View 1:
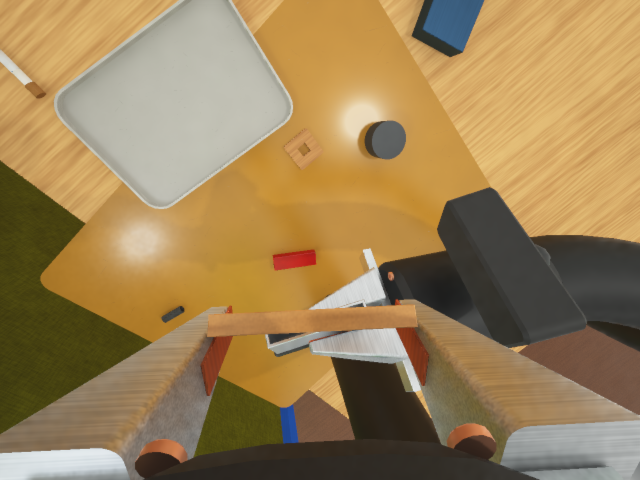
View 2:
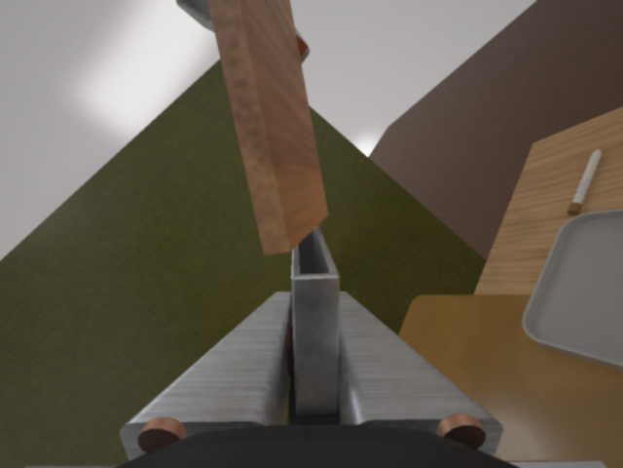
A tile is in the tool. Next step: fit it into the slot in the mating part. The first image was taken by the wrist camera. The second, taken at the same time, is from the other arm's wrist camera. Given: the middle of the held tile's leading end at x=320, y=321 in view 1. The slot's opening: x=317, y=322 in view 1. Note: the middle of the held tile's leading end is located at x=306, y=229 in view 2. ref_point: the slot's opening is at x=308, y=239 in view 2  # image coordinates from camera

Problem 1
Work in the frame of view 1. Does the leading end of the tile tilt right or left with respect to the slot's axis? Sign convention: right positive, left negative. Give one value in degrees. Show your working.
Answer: Leading end at x=320, y=321
50 mm back along its center line: x=316, y=321
If it were straight, that would be at x=319, y=293
The difference has a component of 3.6 px left
At about 2.98 px/mm, that's 3.6 / 2.98 = 1.2 mm
Its rear end leans asin(1.2 / 50) = 1° that way, so its leading end points right
Final answer: +1

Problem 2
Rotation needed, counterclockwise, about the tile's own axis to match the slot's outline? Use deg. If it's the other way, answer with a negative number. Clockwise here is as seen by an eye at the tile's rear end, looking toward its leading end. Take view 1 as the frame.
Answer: +15

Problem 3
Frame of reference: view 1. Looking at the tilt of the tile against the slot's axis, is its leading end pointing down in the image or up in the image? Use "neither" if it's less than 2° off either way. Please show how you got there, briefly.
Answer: Leading end at x=320, y=321
50 mm back along its center line: x=316, y=321
If it were straight, that would be at x=319, y=293
The difference has a component of 27.4 px down in the image
At about 3.0 px/mm, that's 27.4 / 3.0 = 9.1 mm
Its rear end leans asin(9.1 / 50) = 10° that way, so its leading end points up in the image
Final answer: Up

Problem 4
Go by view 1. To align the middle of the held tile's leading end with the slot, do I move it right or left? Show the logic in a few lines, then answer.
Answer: Leading end at x=320, y=321, slot at x=317, y=322
Gap along the axis ≈ 3.4 mm
Pushed straight in, it lands at x=320, y=323
Its miss has a component of 3.0 px right
Scale that way ≈ 1.94 px/mm
Offset = 3.0 / 1.94 = 1.5 mm
Final answer: Left

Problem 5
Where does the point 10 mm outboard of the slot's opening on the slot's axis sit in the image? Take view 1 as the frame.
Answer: x=317, y=318

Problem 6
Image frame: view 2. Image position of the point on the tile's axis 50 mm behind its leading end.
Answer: x=268, y=33

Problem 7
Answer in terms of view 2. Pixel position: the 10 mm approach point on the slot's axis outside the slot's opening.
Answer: x=308, y=204

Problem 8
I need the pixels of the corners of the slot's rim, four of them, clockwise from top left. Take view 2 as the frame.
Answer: x=297, y=222, x=313, y=222, x=330, y=272, x=299, y=274

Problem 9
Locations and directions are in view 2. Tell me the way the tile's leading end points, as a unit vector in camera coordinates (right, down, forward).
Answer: [0.19, 0.97, 0.15]

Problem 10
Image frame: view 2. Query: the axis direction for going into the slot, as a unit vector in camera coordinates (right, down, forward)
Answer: [0.01, 0.98, 0.22]

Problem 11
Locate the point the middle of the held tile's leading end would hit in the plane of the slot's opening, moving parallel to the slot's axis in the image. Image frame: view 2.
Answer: x=306, y=240
